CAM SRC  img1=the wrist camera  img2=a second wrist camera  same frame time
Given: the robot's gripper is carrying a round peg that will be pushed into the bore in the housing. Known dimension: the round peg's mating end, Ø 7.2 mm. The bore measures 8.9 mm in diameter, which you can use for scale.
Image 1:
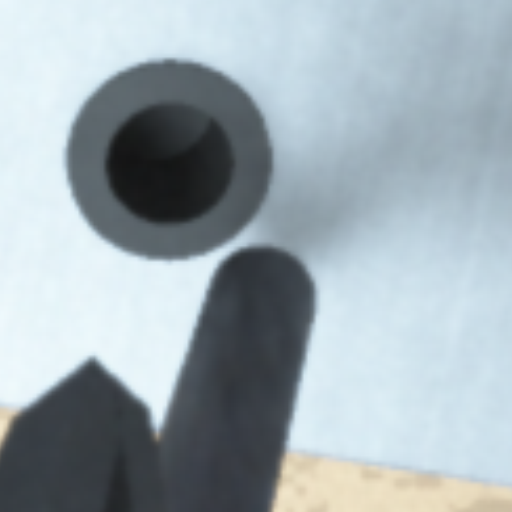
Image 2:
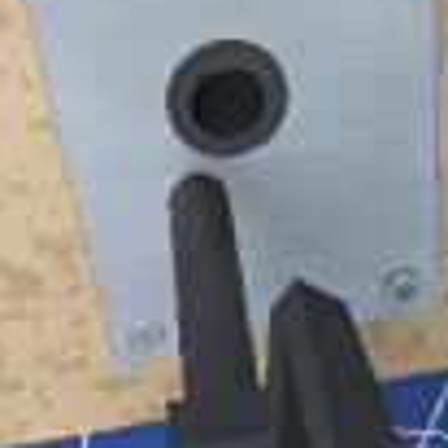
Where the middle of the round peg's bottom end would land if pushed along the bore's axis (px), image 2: (191, 160)
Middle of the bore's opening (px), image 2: (227, 103)
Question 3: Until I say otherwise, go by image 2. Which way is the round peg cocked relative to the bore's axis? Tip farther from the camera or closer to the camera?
Farther
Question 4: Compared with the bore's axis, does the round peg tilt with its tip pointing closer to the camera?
No
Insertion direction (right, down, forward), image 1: [0.00, -0.21, 0.98]
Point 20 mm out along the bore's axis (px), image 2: (249, 205)
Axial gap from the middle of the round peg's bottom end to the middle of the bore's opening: 8.6 mm
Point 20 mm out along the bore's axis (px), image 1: (198, 272)
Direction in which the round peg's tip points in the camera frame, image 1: [0.23, -0.19, 0.96]
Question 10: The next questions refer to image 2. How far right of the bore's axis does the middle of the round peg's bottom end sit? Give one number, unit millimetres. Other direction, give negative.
-5.4
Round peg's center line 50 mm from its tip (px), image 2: (225, 424)
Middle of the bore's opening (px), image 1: (169, 164)
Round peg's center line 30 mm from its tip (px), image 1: (207, 495)
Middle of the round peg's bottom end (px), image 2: (199, 202)
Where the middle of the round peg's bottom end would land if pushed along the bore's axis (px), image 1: (247, 249)
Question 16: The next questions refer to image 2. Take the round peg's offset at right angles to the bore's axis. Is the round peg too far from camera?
Yes
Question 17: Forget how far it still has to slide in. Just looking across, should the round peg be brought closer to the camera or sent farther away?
closer
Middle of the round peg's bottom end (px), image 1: (262, 297)
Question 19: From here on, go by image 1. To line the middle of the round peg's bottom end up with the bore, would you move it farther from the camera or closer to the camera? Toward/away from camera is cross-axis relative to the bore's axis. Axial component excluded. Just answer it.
Closer
